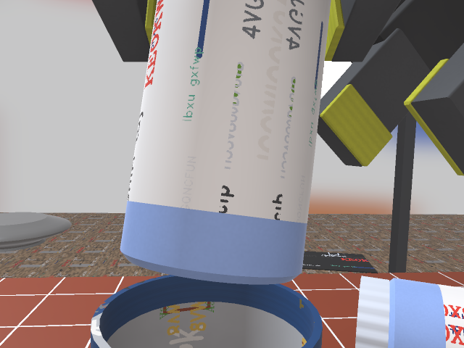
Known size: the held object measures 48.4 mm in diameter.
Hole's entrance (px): (208, 309)
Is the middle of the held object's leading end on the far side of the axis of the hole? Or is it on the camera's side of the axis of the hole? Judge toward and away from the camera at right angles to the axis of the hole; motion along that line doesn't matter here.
Far side
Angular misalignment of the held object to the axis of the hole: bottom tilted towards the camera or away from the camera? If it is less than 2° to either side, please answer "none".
Towards
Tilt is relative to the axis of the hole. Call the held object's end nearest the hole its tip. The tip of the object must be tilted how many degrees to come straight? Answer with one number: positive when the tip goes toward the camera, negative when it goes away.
-10°
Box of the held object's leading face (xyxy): [127, 251, 292, 284]
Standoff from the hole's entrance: 8.9 mm
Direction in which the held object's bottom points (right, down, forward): [-0.12, 0.99, -0.09]
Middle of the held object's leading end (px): (210, 265)
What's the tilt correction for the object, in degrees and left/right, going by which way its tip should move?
6° right
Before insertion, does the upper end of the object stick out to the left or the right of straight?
right
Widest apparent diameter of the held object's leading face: 167 px
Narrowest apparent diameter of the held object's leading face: 26 px
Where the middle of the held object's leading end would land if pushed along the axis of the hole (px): (210, 296)
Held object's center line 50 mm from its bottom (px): (233, 87)
